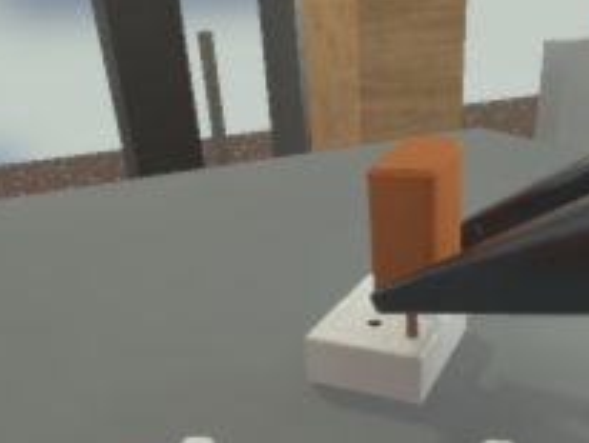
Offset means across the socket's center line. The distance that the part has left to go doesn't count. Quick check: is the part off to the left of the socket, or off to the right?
It's off to the right.
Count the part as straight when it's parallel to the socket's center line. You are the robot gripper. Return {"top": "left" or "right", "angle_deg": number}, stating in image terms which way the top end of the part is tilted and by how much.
{"top": "left", "angle_deg": 2}
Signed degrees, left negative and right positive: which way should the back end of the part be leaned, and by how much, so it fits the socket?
+2°
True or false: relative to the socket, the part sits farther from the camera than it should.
False
